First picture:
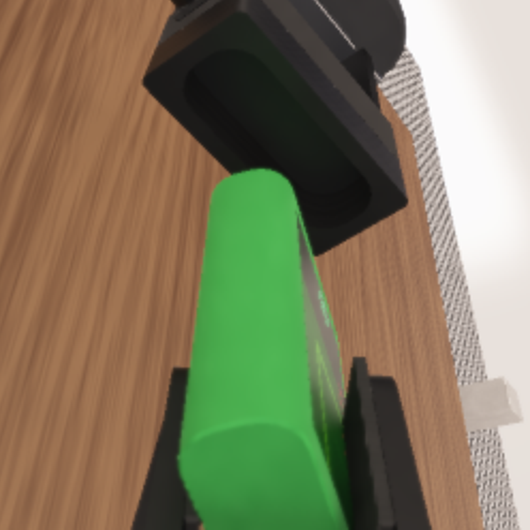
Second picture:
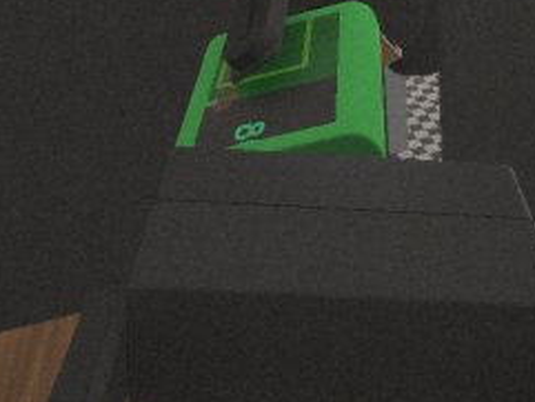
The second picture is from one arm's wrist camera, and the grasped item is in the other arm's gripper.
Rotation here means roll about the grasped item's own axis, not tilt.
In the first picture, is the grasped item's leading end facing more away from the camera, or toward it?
Away
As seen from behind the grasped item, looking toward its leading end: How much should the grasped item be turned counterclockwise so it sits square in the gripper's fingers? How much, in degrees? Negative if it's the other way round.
-20.6
